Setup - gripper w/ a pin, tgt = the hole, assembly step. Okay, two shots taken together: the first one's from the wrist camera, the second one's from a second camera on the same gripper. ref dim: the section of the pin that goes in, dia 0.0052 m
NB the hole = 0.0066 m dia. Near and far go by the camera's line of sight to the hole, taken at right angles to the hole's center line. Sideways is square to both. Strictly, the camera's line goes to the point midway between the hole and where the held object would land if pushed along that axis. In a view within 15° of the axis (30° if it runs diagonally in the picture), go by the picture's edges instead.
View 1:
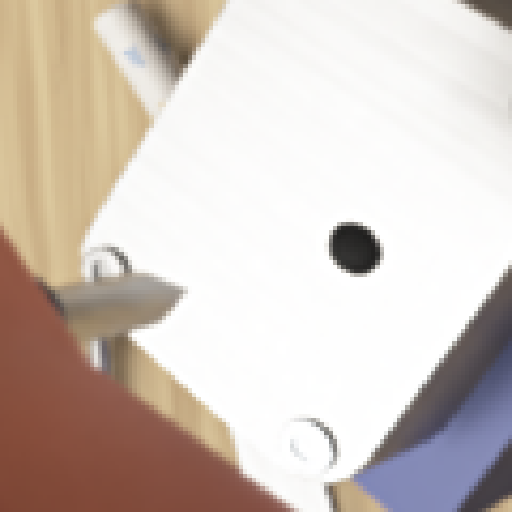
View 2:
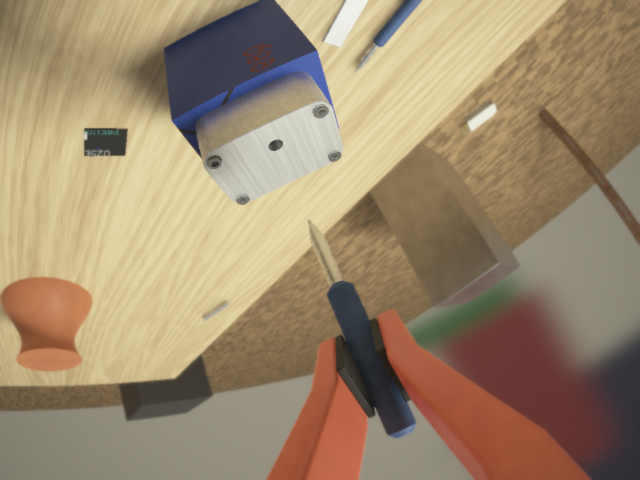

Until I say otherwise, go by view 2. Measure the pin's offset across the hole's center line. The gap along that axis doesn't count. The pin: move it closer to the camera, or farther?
Farther

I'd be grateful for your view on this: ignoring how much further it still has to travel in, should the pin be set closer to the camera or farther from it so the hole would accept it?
farther
